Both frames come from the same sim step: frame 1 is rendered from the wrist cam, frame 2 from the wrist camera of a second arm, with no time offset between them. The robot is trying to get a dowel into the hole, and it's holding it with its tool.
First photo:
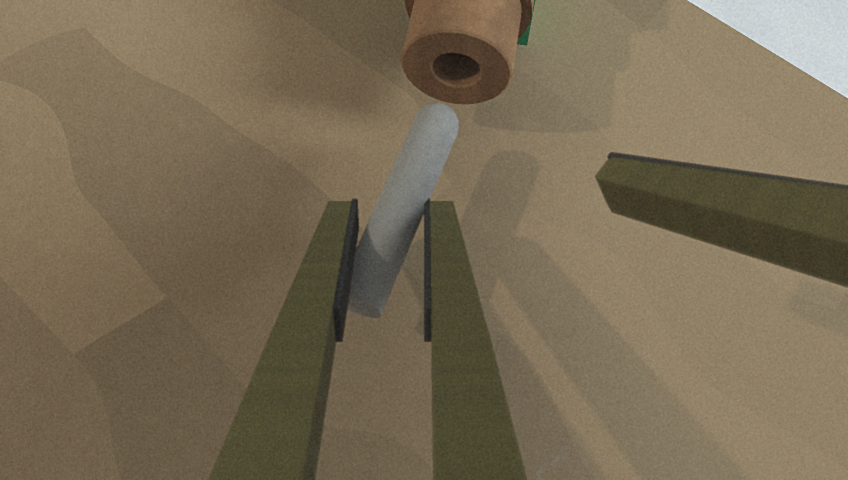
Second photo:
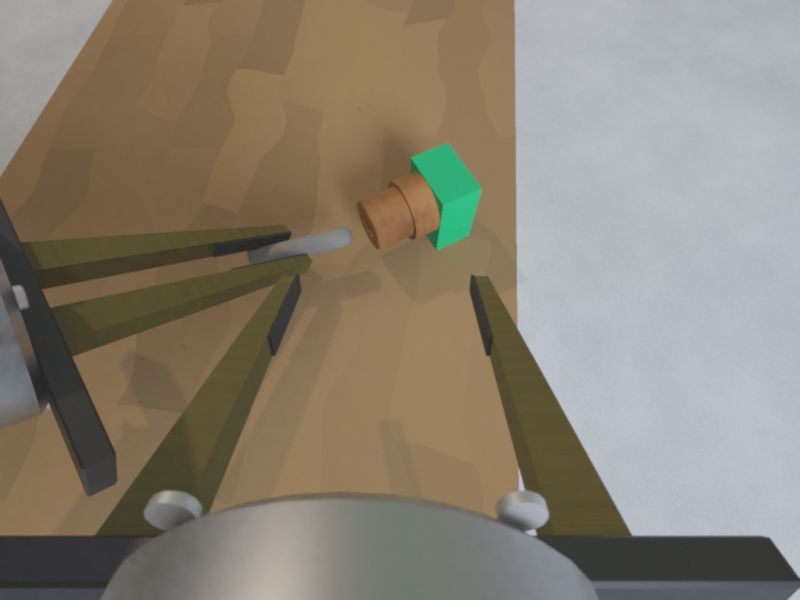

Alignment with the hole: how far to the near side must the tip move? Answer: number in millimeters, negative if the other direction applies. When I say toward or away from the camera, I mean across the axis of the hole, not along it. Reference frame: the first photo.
3.0
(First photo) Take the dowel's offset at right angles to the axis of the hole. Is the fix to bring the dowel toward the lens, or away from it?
Toward the lens, 3.0 mm.
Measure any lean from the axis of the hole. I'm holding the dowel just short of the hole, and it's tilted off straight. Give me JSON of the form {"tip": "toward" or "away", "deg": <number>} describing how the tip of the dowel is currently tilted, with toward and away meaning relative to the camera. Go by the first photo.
{"tip": "toward", "deg": 3}
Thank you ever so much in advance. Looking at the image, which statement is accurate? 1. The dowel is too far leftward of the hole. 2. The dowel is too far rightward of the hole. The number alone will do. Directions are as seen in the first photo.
1
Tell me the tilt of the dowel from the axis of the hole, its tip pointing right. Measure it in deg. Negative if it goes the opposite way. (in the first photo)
11
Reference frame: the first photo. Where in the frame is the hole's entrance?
(456, 70)
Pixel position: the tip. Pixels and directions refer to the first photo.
(443, 108)
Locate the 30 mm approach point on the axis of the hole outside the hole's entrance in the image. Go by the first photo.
(428, 216)
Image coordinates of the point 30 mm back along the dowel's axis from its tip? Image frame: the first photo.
(380, 252)
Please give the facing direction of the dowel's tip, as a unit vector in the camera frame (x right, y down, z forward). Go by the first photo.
[0.35, -0.85, 0.39]
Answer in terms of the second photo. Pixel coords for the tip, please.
(352, 234)
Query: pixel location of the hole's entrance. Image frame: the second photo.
(367, 226)
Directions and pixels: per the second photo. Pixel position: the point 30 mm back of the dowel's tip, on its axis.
(276, 254)
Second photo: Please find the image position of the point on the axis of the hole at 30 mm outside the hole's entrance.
(294, 257)
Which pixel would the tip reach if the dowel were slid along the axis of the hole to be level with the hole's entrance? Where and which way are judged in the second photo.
(366, 228)
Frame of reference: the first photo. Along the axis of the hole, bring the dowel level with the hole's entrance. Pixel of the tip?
(449, 80)
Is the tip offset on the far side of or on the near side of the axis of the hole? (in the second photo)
far side
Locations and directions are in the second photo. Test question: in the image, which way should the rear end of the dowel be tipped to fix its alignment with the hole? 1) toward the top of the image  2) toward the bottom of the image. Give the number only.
2
